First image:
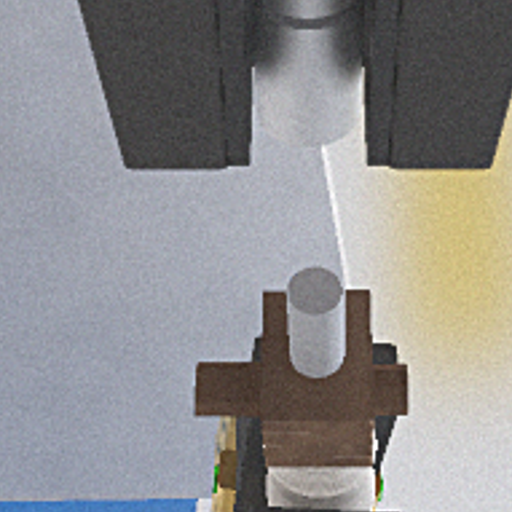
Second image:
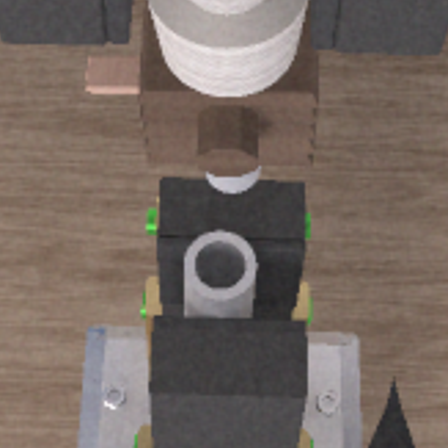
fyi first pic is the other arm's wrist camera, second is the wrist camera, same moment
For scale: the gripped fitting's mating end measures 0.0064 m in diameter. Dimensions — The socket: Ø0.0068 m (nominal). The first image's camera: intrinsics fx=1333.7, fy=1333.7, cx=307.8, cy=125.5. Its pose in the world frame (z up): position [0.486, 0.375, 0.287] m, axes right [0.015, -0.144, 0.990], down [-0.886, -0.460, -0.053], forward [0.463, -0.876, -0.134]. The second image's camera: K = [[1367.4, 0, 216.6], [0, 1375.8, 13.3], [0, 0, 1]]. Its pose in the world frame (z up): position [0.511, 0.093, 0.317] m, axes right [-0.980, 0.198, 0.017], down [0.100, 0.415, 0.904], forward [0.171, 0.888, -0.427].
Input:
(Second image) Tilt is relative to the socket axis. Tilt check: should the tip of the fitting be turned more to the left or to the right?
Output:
left
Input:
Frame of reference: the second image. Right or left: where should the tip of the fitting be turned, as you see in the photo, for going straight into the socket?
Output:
left
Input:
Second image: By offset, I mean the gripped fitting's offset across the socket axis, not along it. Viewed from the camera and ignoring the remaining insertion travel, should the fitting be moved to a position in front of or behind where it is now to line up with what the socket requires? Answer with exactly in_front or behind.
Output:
behind
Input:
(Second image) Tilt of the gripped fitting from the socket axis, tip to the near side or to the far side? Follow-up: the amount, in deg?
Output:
1 degree to the far side
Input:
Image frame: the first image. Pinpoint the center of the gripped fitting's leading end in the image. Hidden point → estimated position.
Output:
[315, 290]
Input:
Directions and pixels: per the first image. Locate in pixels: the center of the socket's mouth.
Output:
[308, 107]
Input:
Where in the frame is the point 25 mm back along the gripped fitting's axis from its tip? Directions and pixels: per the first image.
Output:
[318, 394]
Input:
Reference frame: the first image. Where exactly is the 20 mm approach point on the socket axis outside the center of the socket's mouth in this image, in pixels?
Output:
[308, 232]
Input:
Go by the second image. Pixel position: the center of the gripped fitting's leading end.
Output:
[232, 168]
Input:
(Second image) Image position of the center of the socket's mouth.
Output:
[220, 265]
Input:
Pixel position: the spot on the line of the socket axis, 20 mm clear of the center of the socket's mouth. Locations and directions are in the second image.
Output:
[222, 199]
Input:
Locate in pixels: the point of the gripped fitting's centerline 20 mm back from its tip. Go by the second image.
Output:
[230, 82]
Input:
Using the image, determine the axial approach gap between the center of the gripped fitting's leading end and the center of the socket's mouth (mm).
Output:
29.6
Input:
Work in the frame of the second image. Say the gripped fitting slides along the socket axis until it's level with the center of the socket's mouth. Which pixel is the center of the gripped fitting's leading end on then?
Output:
[227, 270]
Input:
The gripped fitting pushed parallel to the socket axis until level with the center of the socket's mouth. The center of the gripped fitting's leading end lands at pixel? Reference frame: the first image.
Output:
[316, 115]
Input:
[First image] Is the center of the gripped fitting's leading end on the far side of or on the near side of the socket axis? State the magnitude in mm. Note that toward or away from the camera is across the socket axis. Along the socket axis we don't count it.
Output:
1.0 mm to the near side
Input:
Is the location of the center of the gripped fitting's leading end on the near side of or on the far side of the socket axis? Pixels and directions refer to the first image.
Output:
near side
